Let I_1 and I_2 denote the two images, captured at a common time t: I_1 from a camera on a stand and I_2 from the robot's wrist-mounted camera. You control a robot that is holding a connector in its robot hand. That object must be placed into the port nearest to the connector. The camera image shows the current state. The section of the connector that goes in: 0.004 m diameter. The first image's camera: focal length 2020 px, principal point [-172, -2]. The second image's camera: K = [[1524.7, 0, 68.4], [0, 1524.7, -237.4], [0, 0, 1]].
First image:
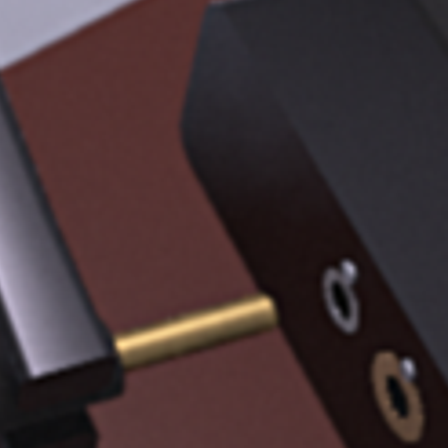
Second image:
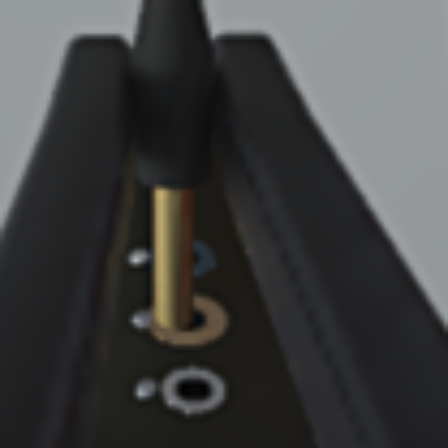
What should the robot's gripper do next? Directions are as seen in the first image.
Move the connector 0.9 mm down in the image and 1.7 mm away from the camera. Then guide it straight in.
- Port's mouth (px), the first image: [341, 300]
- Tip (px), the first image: [271, 310]
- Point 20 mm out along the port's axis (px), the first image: [164, 351]
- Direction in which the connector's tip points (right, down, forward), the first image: [0.95, -0.23, 0.21]
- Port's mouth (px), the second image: [193, 390]
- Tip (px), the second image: [174, 322]
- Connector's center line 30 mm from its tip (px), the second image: [173, 61]
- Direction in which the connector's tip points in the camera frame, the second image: [0.03, 0.96, 0.27]
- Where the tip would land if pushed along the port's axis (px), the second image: [175, 390]
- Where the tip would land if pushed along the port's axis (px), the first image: [344, 289]
